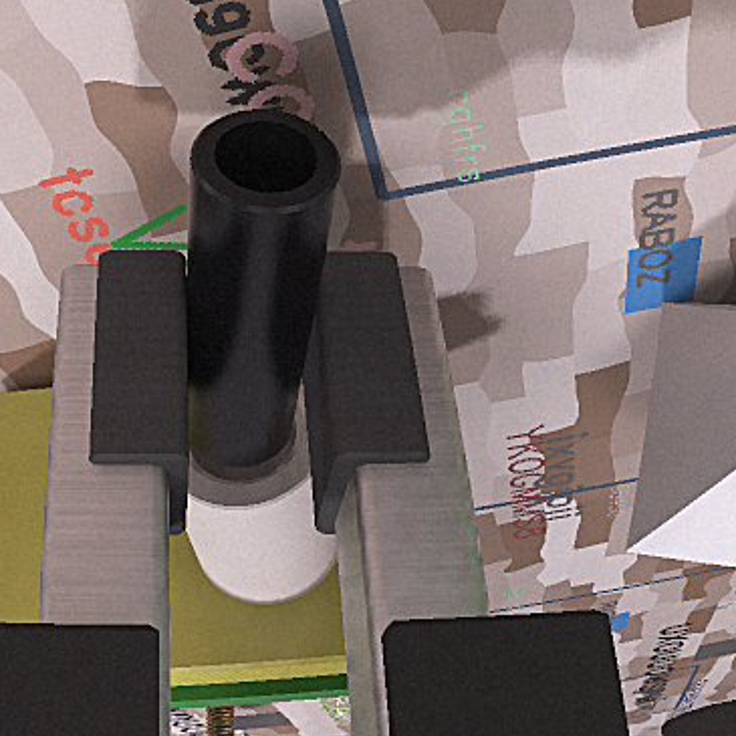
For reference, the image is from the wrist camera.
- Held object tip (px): [237, 418]
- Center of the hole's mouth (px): [240, 428]
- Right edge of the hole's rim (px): [294, 414]
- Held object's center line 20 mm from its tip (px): [247, 332]
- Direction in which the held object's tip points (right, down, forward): [0.00, 0.57, 0.82]
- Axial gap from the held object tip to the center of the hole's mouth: 4.3 mm
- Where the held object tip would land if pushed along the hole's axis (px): [241, 434]
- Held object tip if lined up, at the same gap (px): [236, 413]

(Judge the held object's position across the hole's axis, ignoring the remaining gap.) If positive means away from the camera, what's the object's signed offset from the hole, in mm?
-0.9 mm

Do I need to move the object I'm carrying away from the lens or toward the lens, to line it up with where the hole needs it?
I need to move it away from the lens.

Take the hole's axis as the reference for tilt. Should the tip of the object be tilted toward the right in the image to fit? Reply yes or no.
yes

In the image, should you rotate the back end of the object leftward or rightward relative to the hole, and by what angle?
Leftward, 11°
